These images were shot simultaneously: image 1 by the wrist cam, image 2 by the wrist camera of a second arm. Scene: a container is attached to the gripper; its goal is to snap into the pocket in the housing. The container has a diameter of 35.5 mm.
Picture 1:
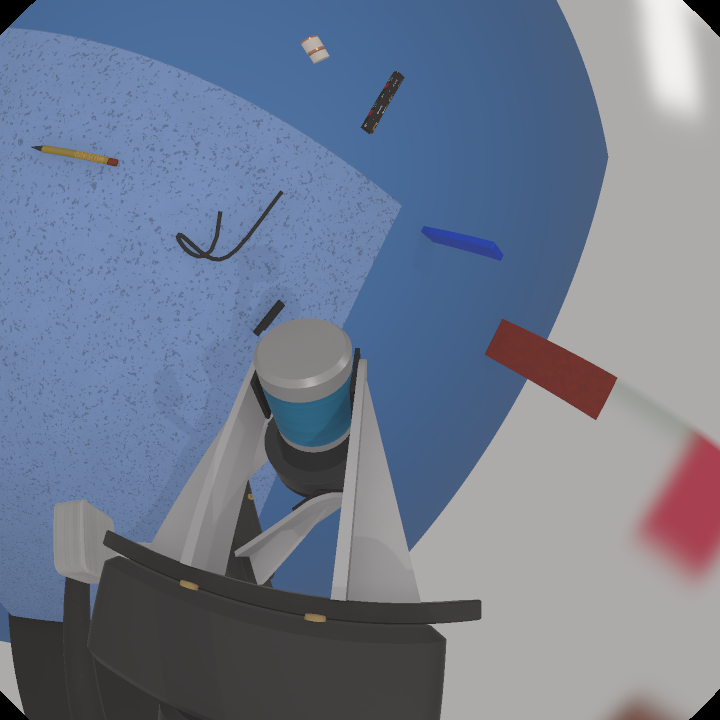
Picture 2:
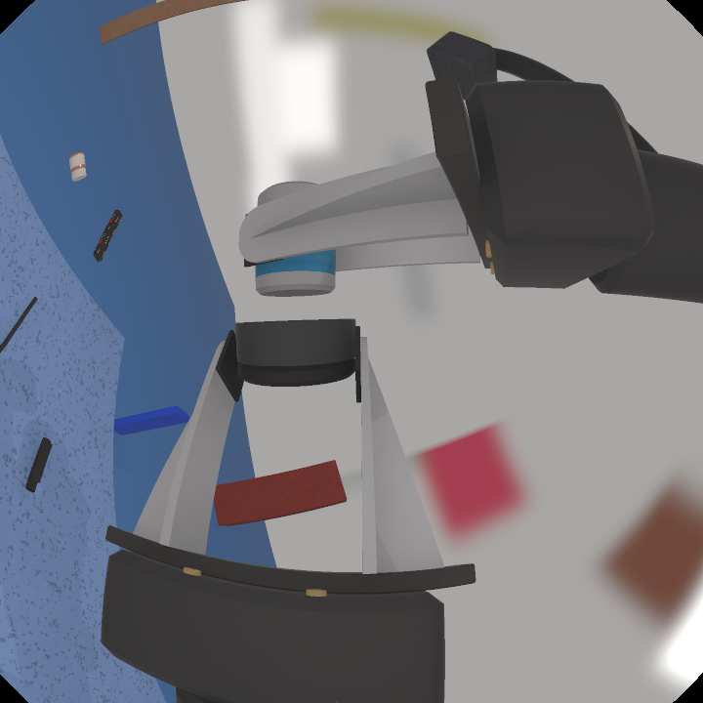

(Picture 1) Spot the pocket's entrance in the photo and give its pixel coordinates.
(315, 435)
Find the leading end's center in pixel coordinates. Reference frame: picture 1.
(316, 420)
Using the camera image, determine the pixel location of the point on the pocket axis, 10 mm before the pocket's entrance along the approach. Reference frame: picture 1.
(312, 424)
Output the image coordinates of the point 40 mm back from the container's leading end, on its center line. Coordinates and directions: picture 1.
(303, 359)
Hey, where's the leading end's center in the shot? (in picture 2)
(295, 293)
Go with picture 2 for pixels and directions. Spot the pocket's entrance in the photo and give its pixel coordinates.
(295, 320)
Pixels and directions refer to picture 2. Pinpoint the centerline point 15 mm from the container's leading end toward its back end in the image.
(295, 260)
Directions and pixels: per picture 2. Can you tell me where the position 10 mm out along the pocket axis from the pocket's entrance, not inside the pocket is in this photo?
(294, 297)
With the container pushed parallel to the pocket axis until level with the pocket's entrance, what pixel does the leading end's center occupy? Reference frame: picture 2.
(296, 320)
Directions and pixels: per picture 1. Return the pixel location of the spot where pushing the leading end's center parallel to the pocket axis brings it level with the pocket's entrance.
(319, 433)
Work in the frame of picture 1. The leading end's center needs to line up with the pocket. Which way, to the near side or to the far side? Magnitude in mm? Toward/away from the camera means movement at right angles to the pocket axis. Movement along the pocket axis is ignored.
Near side, 0.3 mm
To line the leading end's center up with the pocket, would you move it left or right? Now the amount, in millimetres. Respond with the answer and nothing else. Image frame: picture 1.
Left, 2.0 mm
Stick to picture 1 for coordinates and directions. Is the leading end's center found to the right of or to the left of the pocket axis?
Right
